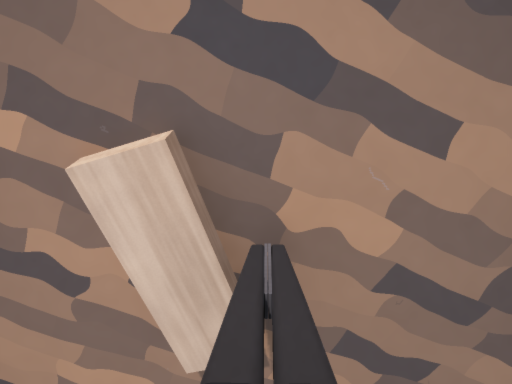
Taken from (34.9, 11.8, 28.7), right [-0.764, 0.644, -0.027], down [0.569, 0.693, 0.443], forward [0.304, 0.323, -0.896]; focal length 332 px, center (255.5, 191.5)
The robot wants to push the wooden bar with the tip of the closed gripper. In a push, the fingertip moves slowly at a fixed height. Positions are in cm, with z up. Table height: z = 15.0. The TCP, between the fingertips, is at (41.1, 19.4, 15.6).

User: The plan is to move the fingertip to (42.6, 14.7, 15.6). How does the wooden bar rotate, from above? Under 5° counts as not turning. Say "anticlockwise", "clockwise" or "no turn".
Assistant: anticlockwise

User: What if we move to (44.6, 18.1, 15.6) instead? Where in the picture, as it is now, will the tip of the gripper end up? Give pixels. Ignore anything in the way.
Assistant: (196, 273)
